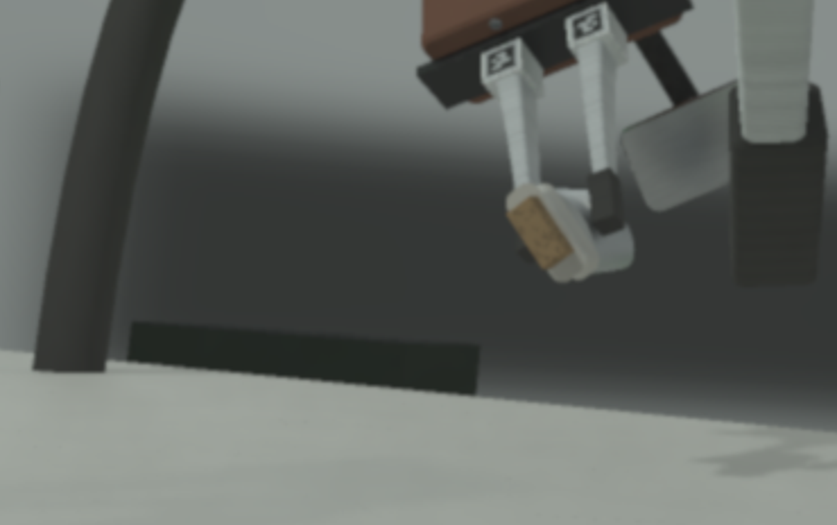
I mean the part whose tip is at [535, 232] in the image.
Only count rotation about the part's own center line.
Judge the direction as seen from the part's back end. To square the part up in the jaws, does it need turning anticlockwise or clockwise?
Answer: anticlockwise
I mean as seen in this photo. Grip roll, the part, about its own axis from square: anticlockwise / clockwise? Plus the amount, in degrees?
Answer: 16° anticlockwise
